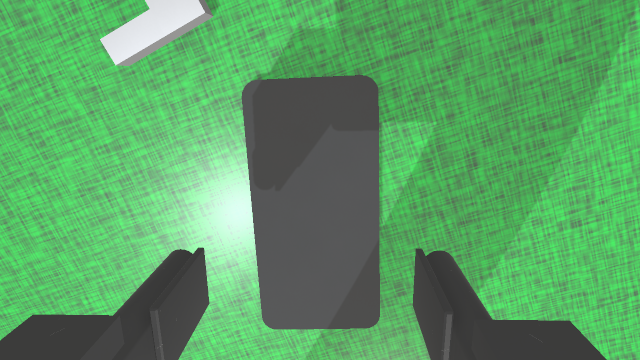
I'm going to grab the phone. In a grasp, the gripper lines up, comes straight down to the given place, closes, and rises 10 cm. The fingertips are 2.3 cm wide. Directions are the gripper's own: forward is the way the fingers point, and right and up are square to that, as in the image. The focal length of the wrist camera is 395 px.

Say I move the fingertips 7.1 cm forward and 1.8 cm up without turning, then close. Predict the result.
It's held firmly, and lifts cleanly.
